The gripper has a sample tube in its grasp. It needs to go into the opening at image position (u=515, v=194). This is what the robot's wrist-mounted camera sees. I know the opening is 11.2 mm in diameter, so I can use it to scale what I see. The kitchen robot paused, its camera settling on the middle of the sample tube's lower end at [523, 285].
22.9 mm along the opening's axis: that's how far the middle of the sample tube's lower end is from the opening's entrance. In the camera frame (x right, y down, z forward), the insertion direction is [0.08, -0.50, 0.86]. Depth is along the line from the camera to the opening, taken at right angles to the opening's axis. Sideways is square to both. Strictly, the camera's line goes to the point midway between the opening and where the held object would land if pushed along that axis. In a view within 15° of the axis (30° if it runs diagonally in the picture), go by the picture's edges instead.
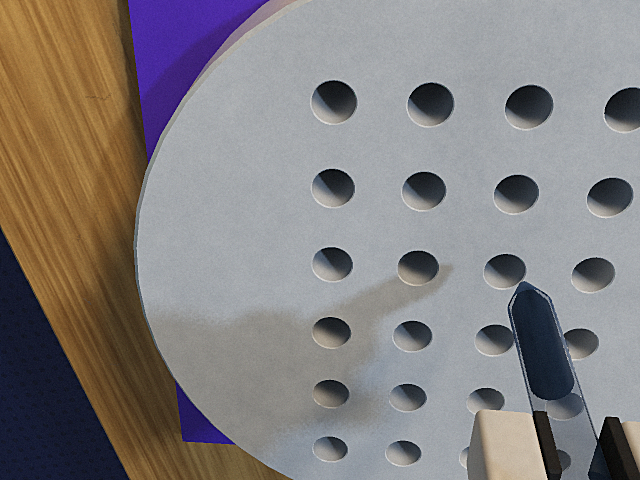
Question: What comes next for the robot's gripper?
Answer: Move the sample tube 5 mm to the right and 12 mm nearer to the camera. Then push it straight in.
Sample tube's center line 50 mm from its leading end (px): [566, 435]
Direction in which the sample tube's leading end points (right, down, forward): [0.08, -0.50, 0.86]
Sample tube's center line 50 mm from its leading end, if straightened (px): [566, 435]
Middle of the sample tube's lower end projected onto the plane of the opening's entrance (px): [510, 238]
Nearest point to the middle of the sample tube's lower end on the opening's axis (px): [530, 239]
